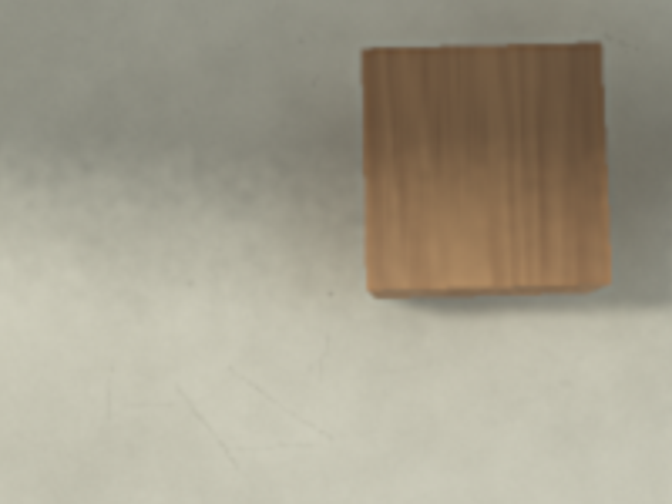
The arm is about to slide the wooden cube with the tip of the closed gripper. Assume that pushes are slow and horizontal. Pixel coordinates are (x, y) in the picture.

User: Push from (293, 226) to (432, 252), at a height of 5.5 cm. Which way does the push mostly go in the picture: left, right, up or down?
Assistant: right

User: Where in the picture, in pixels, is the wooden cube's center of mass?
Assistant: (481, 178)

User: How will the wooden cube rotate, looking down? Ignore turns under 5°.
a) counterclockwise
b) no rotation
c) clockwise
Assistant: a
